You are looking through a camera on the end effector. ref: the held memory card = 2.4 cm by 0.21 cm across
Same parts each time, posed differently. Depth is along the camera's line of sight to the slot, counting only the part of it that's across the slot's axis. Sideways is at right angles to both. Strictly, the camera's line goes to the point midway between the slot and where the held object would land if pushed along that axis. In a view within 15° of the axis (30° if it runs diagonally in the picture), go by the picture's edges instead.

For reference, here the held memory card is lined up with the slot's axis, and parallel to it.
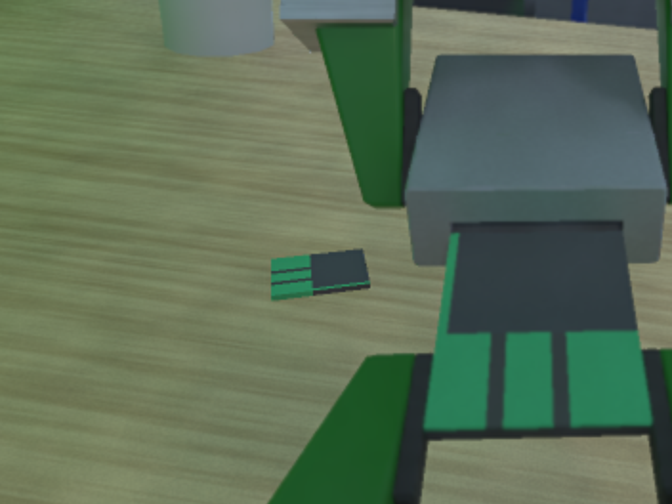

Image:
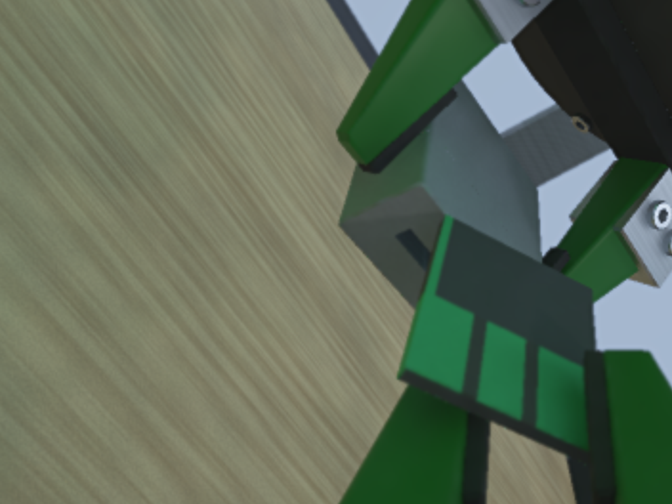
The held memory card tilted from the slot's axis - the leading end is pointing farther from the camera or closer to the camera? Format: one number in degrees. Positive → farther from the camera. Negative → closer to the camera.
9
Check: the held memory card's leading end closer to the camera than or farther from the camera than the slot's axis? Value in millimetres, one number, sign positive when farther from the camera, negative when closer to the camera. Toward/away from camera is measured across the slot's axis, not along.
-8.3
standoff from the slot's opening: 2.3 mm

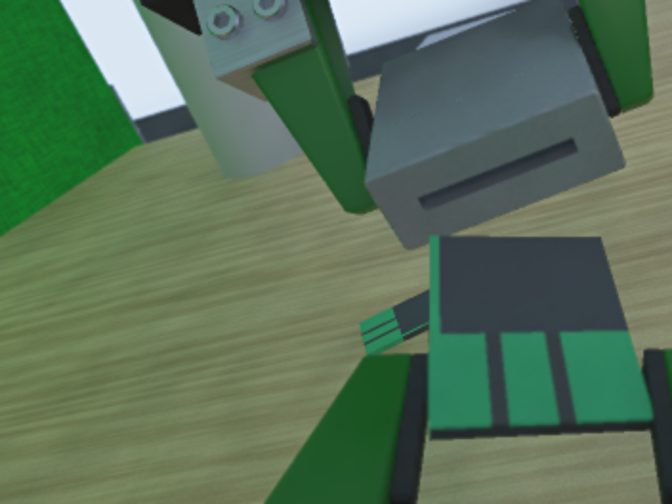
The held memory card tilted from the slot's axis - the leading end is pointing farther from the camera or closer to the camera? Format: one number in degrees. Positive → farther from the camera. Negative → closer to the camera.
-1
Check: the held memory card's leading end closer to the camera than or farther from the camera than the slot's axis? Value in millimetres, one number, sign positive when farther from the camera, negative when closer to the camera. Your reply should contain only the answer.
5.6
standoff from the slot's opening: 9.1 mm

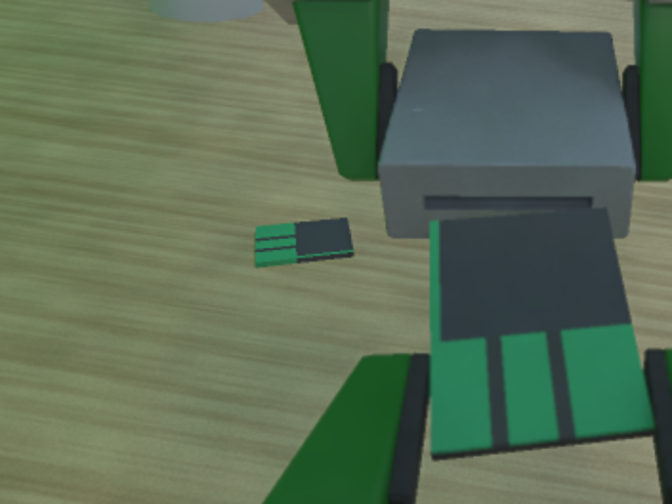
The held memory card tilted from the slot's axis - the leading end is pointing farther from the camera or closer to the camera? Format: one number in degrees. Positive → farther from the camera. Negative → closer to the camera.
-9
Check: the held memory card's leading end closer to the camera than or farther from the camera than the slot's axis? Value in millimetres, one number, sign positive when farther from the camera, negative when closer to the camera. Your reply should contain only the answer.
-2.9
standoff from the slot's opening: 6.5 mm

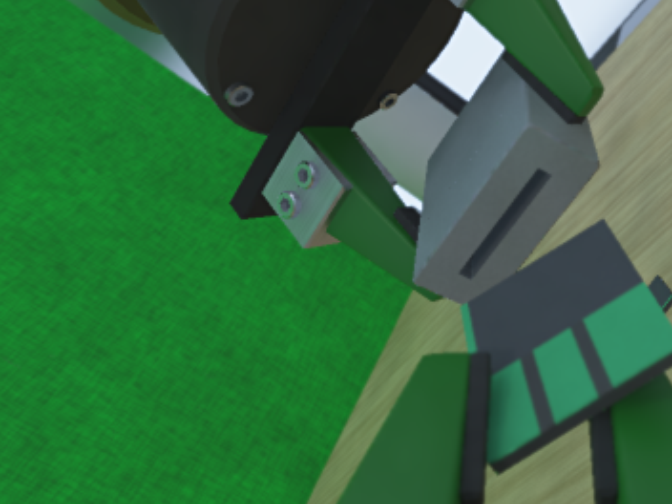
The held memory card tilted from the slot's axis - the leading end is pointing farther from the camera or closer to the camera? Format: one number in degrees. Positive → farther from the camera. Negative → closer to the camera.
9
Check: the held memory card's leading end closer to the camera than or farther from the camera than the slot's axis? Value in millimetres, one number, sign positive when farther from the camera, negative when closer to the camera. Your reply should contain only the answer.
-4.4
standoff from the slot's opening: 17.2 mm

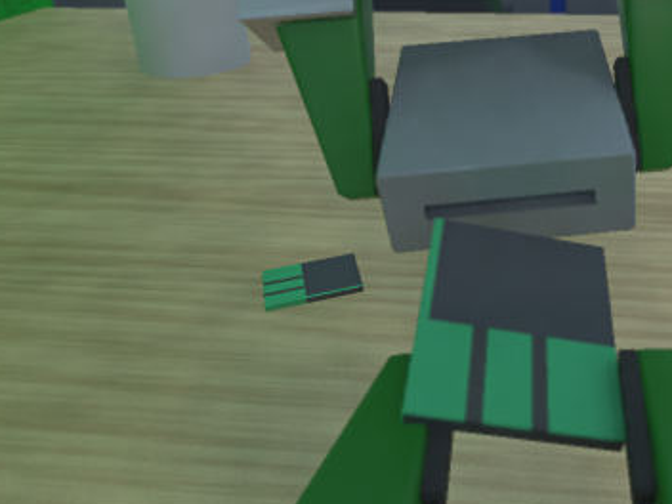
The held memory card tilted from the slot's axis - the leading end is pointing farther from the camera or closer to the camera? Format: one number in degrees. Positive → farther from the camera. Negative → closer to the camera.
0
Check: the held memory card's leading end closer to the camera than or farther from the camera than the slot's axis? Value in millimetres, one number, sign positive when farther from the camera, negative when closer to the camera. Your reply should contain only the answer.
2.2
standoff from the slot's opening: 4.7 mm

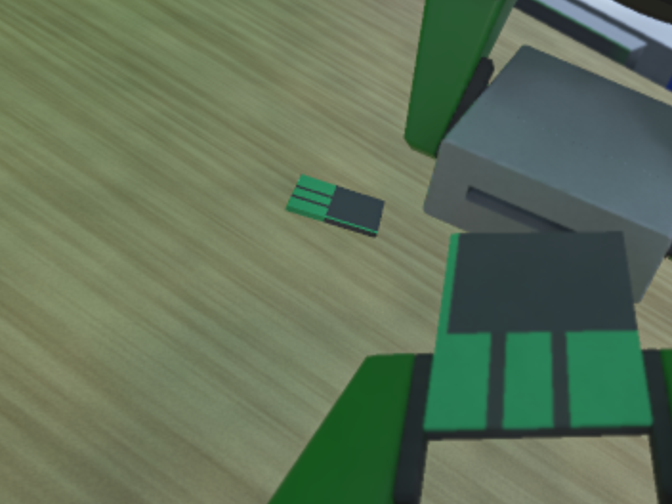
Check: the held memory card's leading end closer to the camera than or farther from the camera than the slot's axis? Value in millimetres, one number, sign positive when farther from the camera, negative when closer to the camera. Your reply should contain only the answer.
-1.9
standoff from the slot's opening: 5.8 mm

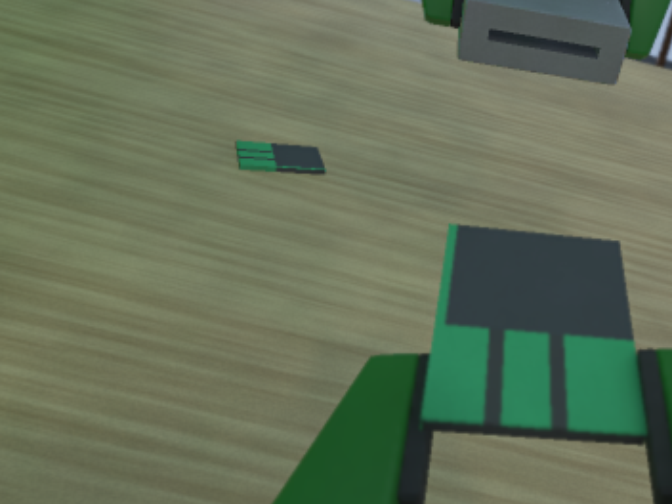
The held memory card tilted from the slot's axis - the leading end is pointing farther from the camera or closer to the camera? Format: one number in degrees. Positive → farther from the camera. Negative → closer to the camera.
-2
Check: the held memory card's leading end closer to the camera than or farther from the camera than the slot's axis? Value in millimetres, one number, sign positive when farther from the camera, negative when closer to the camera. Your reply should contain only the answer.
-1.0
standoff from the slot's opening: 68.3 mm
